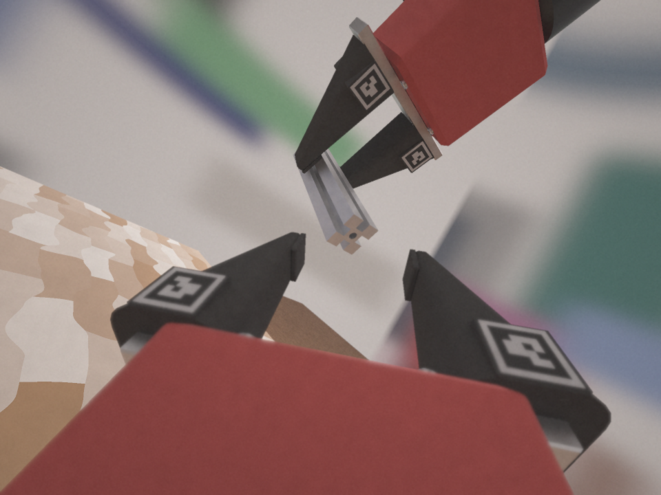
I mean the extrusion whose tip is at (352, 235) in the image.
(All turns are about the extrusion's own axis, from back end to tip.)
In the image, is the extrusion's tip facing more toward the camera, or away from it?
toward
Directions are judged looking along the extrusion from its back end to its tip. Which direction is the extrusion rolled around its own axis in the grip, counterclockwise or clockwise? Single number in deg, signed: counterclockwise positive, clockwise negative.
-5.5
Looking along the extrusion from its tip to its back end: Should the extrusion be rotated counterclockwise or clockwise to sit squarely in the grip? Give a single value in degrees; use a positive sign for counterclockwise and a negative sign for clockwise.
-5.5
